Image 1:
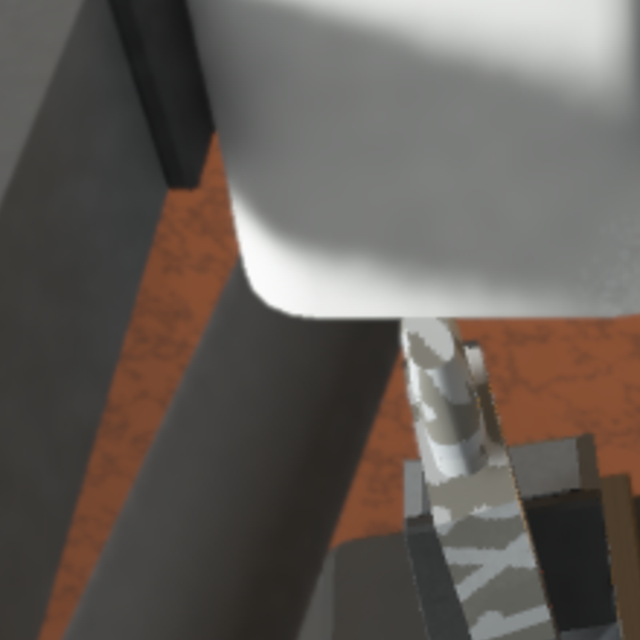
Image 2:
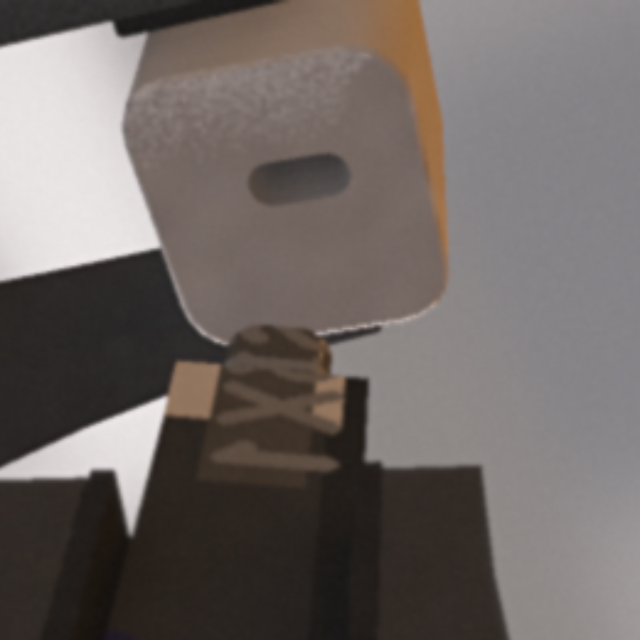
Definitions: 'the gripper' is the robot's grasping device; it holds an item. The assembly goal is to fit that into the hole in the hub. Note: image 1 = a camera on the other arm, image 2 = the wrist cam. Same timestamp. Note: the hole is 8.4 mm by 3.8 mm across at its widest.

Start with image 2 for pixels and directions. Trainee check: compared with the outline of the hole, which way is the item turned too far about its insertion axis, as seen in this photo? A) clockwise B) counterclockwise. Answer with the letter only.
A
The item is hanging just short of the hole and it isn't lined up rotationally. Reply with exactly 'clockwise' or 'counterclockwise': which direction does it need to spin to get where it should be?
counterclockwise
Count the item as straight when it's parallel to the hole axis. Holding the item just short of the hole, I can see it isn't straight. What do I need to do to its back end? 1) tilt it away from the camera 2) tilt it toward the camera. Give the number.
1
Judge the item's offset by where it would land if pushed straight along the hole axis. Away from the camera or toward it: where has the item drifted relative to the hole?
Away from it
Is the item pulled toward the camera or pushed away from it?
pushed
